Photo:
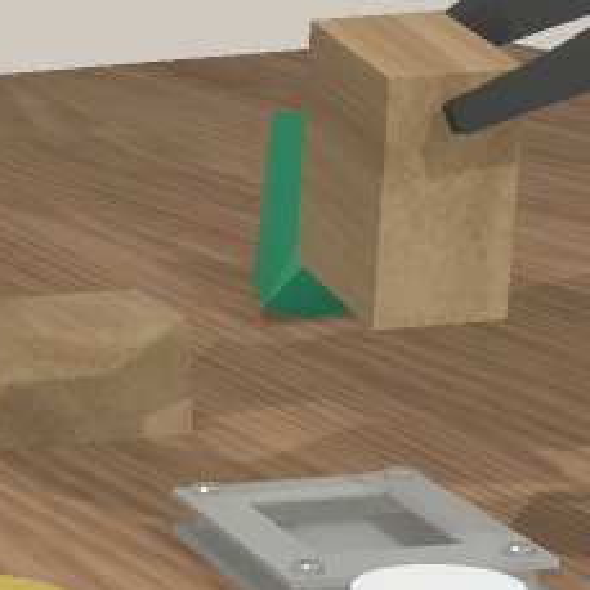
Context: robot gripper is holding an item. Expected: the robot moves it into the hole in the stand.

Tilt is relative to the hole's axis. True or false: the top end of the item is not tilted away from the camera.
True
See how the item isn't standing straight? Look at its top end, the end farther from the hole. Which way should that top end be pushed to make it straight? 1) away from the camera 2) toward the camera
1
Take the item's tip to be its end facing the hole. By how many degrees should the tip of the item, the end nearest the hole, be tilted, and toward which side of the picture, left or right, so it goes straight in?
4° to the right
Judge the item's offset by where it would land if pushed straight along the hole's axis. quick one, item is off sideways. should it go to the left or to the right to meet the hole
to the left
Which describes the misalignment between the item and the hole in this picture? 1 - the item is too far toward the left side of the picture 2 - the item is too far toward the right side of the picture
2
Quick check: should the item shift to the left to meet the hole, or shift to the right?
It should shift to the left.
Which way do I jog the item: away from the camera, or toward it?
toward
